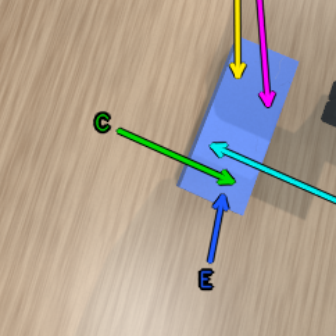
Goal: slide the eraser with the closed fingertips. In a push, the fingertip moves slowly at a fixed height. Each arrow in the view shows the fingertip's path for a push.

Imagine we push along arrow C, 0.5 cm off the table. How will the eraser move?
It slides, and turns counterclockwise by about 45° (seen from above).
